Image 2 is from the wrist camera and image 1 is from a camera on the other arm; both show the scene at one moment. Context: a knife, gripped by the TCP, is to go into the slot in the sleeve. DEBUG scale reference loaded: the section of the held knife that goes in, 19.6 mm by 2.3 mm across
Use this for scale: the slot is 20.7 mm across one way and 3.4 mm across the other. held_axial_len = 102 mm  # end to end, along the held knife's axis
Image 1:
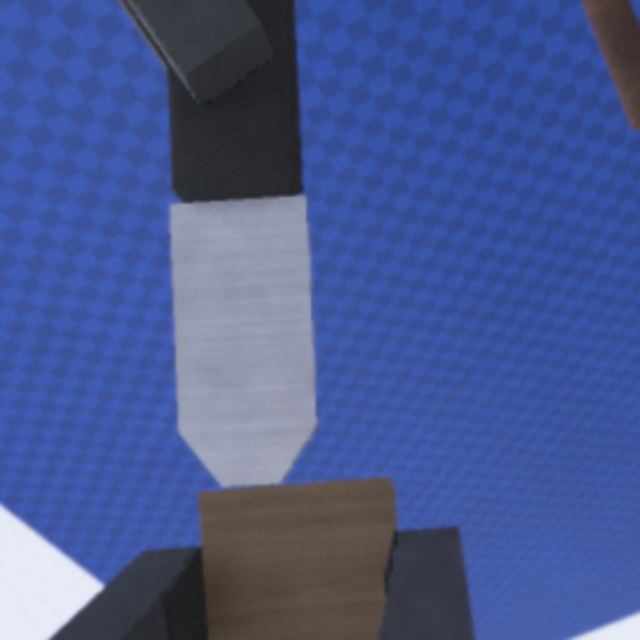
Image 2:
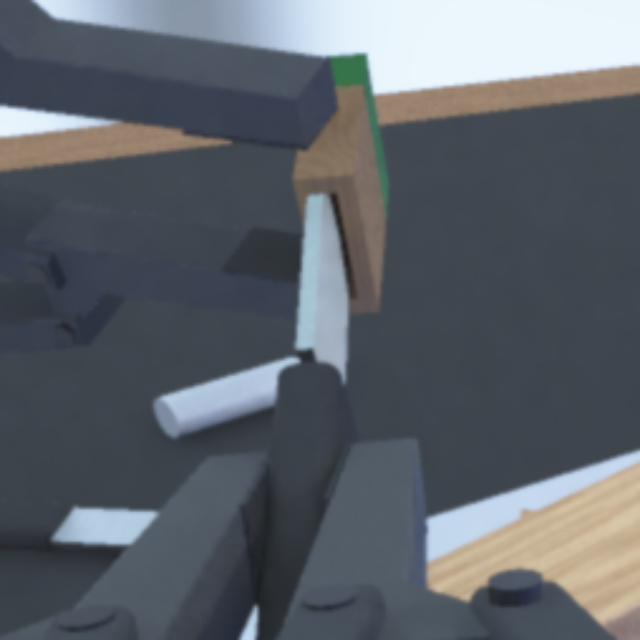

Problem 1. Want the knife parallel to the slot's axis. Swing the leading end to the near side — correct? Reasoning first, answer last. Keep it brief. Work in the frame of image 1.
Leading end at (251, 485)
50 mm back along its center line: (236, 142)
If it were straight, that would be at (226, 136)
The difference has a component of 5.7 px to the far side
At about 2.98 px/mm, that's 5.7 / 2.98 = 1.9 mm
Its rear end leans asin(1.9 / 50) = 2° that way, so its leading end points to the near side
Final answer: no
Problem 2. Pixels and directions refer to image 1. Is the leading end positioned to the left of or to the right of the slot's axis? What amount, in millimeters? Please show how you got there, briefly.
Leading end at (251, 485), slot at (298, 488)
Gap along the axis ≈ 0.9 mm
Pushed straight in, it lands at (251, 492)
Its miss has a component of 46.7 px left
Scale that way ≈ 7.09 px/mm
Offset = 46.7 / 7.09 = 6.6 mm
Final answer: 6.6 mm left
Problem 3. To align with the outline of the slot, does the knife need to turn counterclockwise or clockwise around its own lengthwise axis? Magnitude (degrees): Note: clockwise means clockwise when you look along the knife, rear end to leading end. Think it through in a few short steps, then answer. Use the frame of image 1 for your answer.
Across its leading end, its midline runs from (223, 487) to (279, 484)
Matched to the slot, that would run from (223, 487) to (279, 483)
So it's rolled about 2° counterclockwise
Final answer: 2° clockwise
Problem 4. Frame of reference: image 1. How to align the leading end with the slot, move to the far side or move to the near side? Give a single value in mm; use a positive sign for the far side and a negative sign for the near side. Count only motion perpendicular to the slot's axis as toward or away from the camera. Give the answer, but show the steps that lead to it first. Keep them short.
Image 1: leading end at (251, 485), slot at (298, 488)
Image 2: leading end at (330, 217), slot at (337, 248)
Let g be the gap along the axis, d the offset away from image 1's camera, and s the offset to the right in image 1
s ≈ -6.6 mm
In image 1 it looks 0.8 mm out along the axis: 0.99 g - 0.13 d = 0.8
In image 2 it looks -1.7 mm across the axis (right is positive): 0.9 d + 0.43 s = -1.7
Solving: g = 1.0 mm, d = 1.3 mm
Final answer: -1.3
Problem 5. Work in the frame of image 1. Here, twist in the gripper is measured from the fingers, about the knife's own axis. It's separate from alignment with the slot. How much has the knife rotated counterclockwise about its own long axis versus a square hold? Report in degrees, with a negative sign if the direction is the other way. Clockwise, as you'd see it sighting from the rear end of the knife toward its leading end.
2
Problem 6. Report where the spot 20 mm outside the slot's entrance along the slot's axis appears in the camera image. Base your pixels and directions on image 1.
(288, 348)
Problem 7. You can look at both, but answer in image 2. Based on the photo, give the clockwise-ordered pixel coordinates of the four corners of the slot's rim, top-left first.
(315, 194), (337, 192), (358, 299), (338, 300)
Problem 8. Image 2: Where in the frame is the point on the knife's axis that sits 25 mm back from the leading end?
(324, 323)
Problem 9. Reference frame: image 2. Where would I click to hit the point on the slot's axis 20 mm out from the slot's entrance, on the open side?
(327, 330)
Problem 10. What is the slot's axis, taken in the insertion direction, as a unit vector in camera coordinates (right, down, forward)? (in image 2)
[0.01, -0.75, 0.66]
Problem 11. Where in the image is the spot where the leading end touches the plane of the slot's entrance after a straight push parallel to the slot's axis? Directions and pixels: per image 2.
(330, 213)
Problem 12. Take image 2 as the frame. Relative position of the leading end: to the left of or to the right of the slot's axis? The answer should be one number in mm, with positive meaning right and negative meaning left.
-1.8
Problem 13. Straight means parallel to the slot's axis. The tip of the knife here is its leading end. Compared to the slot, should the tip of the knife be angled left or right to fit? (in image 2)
Right.
